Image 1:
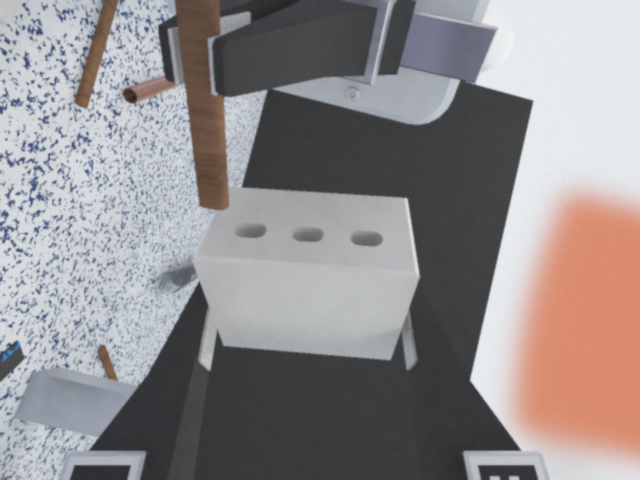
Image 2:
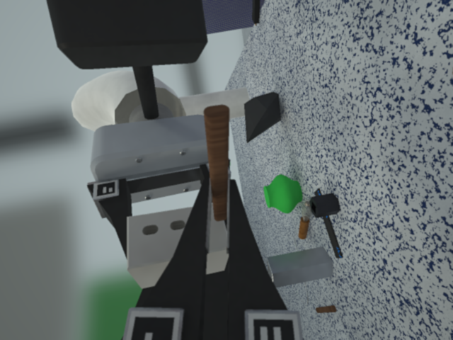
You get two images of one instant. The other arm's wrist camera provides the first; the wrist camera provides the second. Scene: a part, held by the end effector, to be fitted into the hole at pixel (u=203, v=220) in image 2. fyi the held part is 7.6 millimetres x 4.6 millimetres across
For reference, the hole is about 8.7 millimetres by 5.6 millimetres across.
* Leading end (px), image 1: (214, 204)
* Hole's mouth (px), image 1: (250, 230)
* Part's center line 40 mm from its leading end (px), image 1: (198, 24)
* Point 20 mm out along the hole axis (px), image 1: (238, 164)
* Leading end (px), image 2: (220, 217)
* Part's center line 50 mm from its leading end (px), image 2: (218, 170)
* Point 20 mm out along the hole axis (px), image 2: (204, 203)
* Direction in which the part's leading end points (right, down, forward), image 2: [-0.01, 0.53, 0.85]
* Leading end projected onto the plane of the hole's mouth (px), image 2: (219, 221)
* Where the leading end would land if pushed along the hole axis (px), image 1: (218, 221)

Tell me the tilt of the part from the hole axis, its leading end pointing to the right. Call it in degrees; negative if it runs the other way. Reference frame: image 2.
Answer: 5

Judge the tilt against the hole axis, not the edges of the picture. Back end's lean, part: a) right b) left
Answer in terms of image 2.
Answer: b

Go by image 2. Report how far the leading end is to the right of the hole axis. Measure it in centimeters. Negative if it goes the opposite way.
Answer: 0.9

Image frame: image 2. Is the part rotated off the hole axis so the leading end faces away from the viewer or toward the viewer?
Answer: Away

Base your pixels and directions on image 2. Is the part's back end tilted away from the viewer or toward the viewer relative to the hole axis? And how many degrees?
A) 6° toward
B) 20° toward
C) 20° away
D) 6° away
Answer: A

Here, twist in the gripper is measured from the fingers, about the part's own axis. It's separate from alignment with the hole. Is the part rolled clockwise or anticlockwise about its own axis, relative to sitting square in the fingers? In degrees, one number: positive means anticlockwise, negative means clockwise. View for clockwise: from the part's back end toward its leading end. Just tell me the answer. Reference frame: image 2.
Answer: 12
